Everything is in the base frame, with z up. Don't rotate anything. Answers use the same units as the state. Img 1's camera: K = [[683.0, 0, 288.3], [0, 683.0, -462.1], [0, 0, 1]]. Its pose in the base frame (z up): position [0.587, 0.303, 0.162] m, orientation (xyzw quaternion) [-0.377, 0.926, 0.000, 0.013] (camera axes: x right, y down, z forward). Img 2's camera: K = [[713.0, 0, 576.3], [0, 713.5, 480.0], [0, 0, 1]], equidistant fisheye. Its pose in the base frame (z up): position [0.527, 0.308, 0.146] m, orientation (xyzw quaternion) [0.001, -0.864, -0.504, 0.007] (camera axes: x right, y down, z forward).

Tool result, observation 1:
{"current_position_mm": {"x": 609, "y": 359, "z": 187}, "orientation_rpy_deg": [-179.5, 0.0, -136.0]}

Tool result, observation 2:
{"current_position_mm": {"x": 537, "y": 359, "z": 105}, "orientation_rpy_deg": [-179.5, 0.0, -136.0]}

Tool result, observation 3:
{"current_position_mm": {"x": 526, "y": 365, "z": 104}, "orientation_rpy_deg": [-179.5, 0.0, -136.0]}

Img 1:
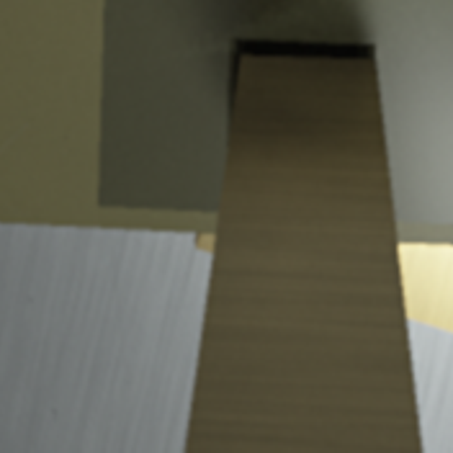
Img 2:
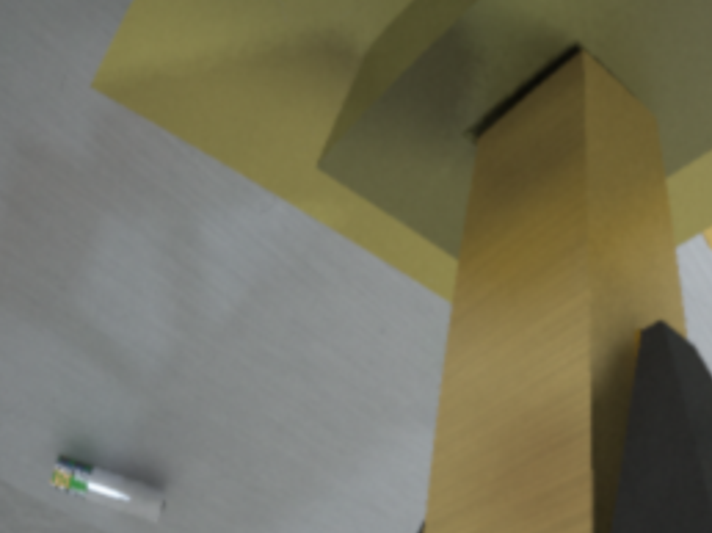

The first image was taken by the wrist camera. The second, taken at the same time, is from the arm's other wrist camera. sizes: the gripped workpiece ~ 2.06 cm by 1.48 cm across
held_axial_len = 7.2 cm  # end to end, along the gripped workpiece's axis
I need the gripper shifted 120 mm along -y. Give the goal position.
{"x": 526, "y": 245, "z": 104}

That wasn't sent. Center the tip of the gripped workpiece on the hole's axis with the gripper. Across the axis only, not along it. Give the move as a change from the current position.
{"x": 1, "y": 0, "z": 0}
